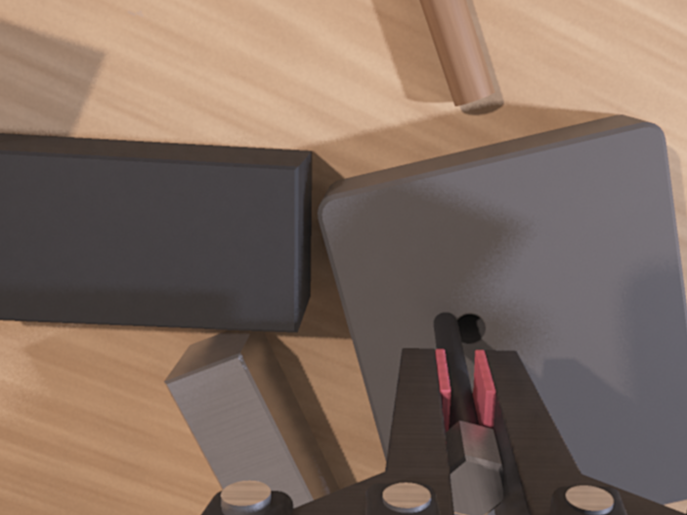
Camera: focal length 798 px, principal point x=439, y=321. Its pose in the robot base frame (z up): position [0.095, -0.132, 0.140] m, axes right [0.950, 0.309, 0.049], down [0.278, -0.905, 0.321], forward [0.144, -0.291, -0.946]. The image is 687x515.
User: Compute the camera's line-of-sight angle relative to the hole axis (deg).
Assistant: 19.9 degrees
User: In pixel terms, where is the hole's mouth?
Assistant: x=469, y=329
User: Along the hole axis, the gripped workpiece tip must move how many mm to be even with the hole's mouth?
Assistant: 0.2 mm
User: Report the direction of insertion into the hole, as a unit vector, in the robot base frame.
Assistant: [0.00, 0.00, -1.00]
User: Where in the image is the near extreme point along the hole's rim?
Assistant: x=466, y=314
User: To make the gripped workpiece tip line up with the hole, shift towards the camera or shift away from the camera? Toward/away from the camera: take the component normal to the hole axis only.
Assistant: Away
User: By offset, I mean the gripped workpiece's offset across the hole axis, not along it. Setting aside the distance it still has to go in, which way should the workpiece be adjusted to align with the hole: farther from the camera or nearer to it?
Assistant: Farther
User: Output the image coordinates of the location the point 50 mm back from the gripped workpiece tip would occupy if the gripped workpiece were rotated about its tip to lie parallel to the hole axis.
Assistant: x=465, y=438
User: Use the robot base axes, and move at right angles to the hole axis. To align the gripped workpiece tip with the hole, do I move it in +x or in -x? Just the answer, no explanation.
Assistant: +x
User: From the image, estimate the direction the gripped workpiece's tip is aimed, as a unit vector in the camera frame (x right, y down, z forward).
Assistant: [-0.05, -0.32, 0.95]
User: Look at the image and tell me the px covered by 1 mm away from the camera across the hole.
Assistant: 4.7
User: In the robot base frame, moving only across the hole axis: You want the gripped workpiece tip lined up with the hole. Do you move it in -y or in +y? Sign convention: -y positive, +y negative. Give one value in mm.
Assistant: -0.2
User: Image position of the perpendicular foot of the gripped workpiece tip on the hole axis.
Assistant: x=469, y=329
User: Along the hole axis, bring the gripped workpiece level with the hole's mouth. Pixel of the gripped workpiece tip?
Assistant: x=445, y=322
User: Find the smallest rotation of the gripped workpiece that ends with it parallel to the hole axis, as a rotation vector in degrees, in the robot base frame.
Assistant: [0, 0, 0]
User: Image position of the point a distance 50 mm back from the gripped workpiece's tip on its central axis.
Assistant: x=464, y=438
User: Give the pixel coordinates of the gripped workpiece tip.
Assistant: x=445, y=323
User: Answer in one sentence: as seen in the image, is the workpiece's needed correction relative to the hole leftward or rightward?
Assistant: Its needed correction is rightward.
